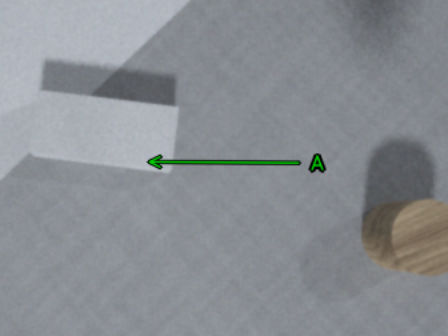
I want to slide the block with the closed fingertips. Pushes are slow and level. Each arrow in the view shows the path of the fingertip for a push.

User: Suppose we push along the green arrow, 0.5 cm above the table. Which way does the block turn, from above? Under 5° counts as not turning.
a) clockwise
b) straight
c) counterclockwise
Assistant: a
